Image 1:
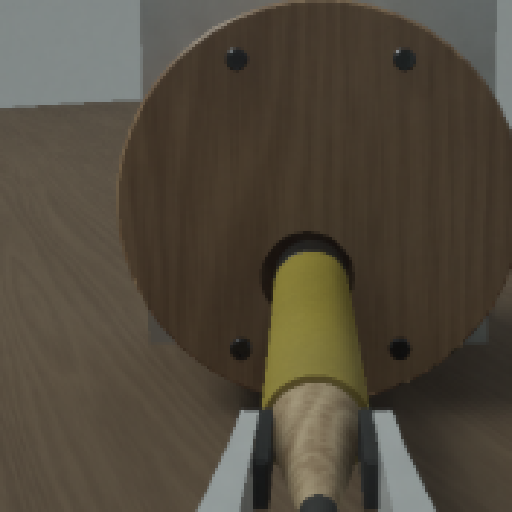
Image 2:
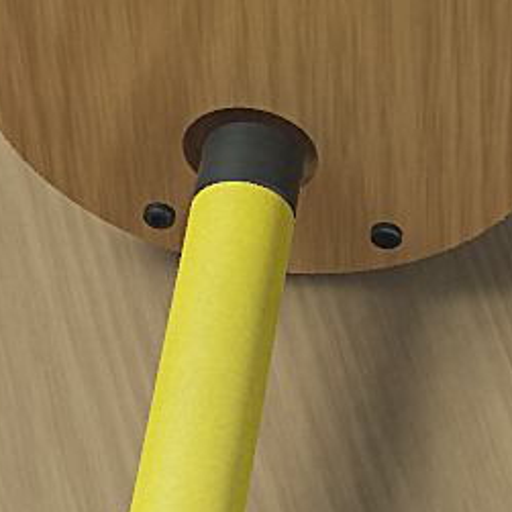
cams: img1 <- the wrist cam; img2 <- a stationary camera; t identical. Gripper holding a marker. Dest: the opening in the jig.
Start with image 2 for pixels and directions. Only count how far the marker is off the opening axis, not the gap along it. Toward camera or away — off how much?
1.1 mm toward the camera.
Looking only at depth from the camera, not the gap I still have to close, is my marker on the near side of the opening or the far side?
It's on the near side.
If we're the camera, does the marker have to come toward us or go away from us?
away from us
